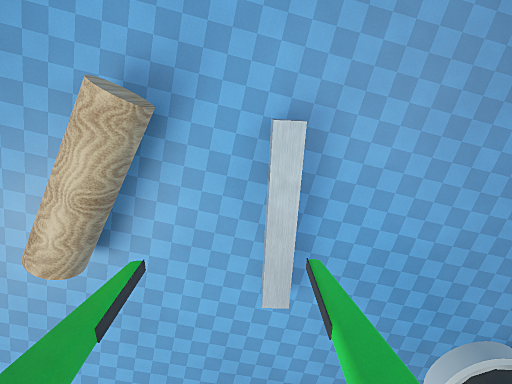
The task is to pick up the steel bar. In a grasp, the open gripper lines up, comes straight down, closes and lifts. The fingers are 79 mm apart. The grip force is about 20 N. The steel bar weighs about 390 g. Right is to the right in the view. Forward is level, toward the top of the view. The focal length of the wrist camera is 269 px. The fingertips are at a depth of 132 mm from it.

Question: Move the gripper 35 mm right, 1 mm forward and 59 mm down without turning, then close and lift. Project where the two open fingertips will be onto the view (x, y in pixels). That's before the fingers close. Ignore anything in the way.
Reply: (227, 216) and (340, 215)

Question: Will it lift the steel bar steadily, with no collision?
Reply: Yes.
